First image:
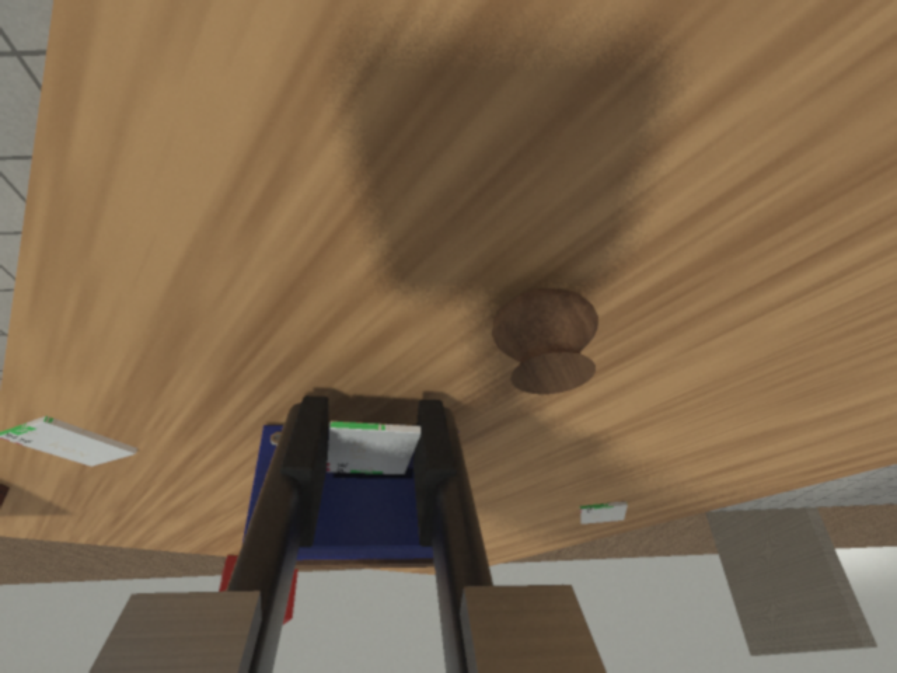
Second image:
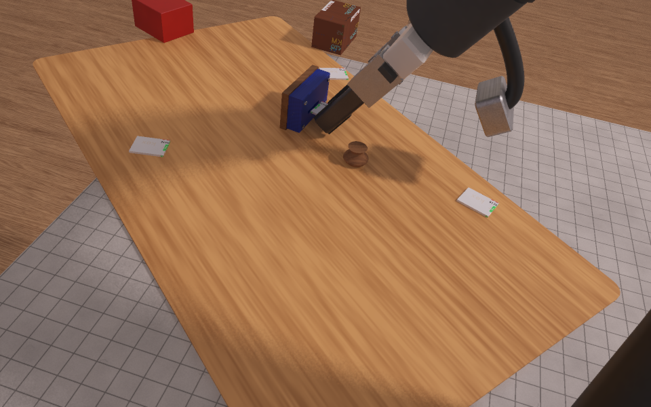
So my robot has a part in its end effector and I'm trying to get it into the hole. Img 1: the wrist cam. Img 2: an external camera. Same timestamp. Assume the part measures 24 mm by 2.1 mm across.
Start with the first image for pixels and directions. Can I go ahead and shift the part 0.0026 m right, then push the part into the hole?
No. Tilt the part's back end 4° left, pivoting on its leading end. Then make that move, and push it straight in.
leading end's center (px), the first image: (366, 469)
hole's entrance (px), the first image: (374, 472)
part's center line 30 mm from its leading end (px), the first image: (375, 430)
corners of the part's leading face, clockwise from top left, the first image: (327, 465), (403, 468), (403, 474), (326, 471)
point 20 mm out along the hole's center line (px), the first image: (375, 449)
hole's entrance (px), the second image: (313, 107)
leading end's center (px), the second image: (316, 106)
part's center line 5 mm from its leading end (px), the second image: (320, 108)
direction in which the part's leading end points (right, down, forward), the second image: [-0.86, -0.41, 0.29]
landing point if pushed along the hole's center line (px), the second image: (314, 106)
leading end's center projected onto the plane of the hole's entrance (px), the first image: (365, 472)
